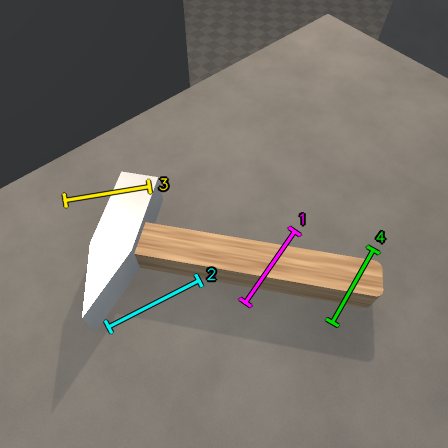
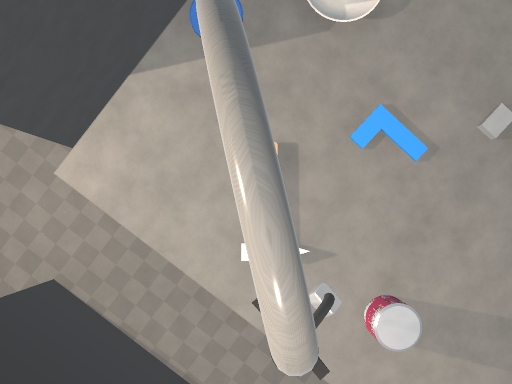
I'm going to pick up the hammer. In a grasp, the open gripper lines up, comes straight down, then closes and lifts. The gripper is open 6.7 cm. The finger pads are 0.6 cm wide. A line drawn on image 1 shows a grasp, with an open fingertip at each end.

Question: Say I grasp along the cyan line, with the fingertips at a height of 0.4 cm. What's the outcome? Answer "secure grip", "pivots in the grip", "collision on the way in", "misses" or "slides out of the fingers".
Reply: collision on the way in
